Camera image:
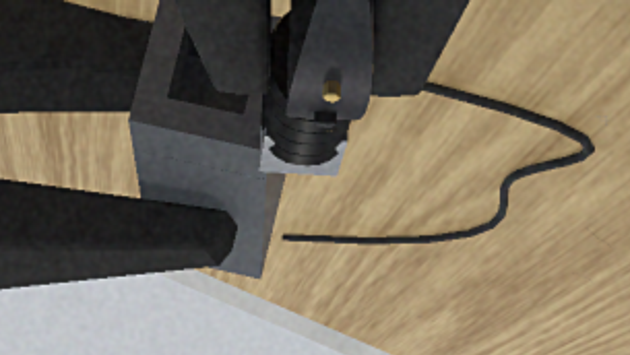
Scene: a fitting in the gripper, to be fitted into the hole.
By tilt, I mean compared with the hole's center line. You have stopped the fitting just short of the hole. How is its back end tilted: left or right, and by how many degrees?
Right, 3°

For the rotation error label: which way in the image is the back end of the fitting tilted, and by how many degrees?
Right, 3°

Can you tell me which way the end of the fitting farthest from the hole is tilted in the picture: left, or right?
Right

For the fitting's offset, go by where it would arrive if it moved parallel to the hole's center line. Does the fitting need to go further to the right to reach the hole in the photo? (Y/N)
N

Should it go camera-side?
No.

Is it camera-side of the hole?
Yes.

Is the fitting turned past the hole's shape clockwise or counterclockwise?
counterclockwise
